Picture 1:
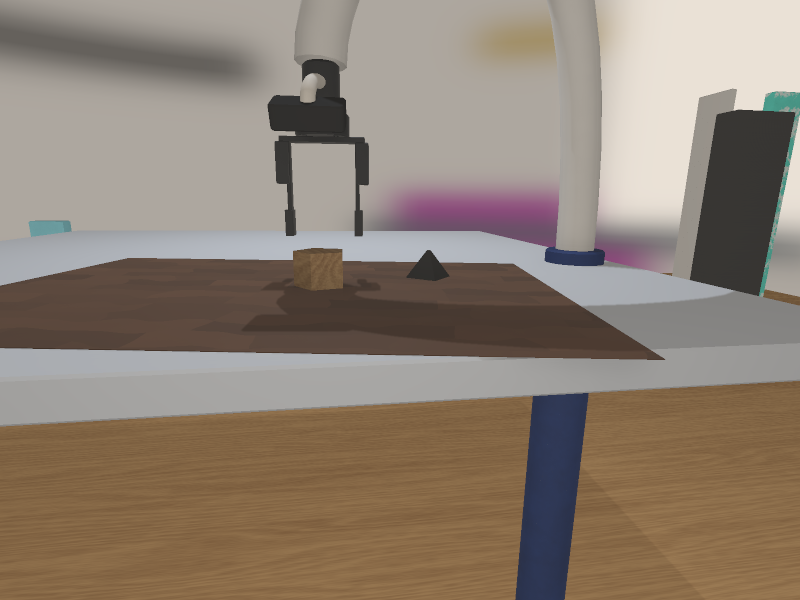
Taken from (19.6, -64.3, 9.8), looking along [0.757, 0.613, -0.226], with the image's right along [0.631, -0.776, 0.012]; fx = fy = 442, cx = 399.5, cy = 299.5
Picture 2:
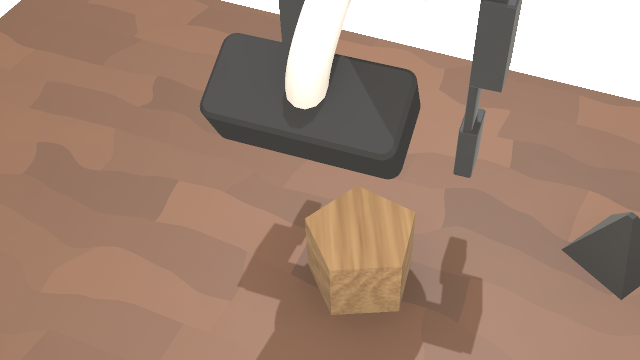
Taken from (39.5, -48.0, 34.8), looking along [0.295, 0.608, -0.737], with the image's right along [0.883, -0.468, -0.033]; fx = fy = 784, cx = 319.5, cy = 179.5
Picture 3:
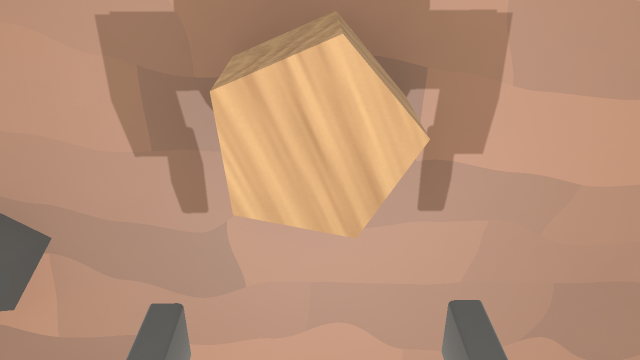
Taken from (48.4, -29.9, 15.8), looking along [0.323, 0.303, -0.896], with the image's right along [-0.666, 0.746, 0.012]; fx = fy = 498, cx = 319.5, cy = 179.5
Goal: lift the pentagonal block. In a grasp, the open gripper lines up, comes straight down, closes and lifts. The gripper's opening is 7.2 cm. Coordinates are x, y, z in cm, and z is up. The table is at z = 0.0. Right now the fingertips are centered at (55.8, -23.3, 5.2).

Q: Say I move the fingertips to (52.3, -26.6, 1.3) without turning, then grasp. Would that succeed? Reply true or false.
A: true

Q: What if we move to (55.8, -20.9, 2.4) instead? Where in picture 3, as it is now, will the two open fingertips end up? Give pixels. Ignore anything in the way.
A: (262, 307) and (471, 305)

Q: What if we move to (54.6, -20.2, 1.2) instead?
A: (302, 278) and (500, 276)

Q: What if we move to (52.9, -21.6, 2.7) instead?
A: (302, 249) and (529, 247)

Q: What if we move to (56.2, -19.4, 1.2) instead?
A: (290, 314) and (479, 312)

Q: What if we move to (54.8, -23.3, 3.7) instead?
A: (217, 276) and (456, 274)
